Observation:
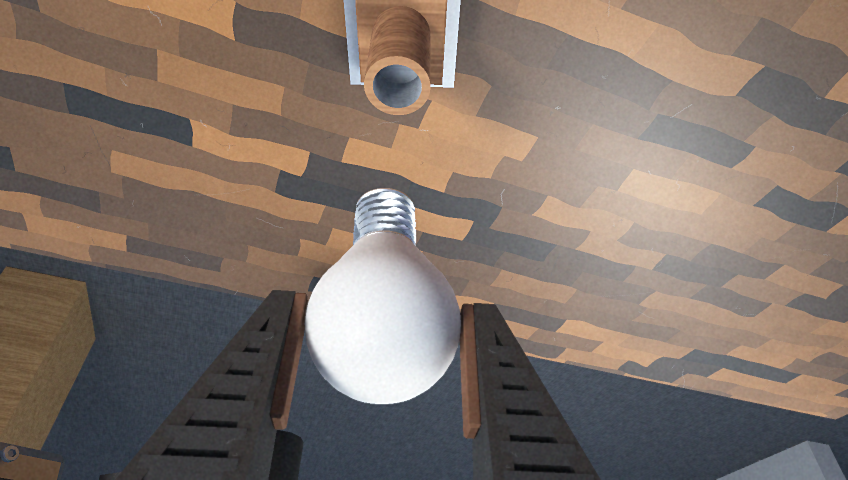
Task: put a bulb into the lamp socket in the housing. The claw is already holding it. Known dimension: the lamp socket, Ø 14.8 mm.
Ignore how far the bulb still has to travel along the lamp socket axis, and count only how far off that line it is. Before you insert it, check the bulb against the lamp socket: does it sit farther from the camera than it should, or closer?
Closer

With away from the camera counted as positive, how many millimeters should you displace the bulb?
0.6 mm

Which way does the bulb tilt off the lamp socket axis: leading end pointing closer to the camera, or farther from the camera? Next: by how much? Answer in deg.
0 deg

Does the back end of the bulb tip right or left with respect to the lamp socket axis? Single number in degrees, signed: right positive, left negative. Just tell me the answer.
3

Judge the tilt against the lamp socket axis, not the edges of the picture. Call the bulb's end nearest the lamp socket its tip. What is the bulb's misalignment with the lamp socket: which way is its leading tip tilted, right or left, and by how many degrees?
Left, 3 degrees
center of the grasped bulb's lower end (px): (385,208)
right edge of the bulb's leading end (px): (413,209)
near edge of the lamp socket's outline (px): (399,64)
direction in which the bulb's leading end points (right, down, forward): [-0.04, -0.75, 0.66]
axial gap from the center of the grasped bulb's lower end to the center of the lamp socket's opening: 52.9 mm
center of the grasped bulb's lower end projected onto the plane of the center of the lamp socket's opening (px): (395,85)
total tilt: 3 deg
